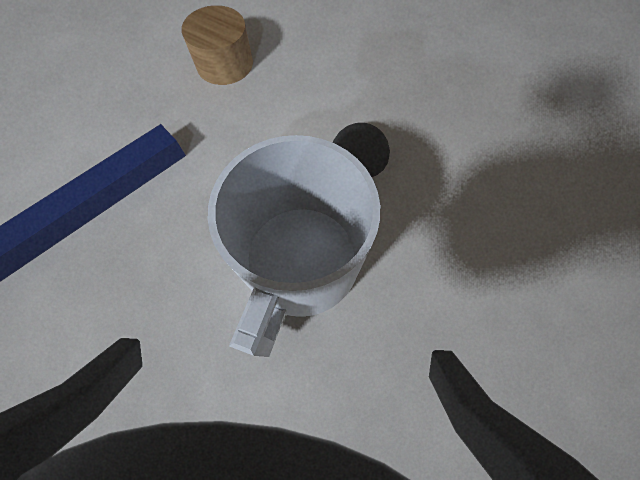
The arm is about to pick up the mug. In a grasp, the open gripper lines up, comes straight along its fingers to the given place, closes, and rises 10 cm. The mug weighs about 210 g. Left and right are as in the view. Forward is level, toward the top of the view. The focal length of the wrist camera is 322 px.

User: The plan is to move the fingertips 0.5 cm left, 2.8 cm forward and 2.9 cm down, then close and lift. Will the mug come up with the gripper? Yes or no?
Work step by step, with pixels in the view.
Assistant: Open fingertips: (174, 288) and (388, 296)
Their height above the table: 7.8 cm
Way in: clear.
The fingers overlap it by 0.4 cm from their tips.
They only catch its edge, so the first finger pushes it aside.
Answer: No
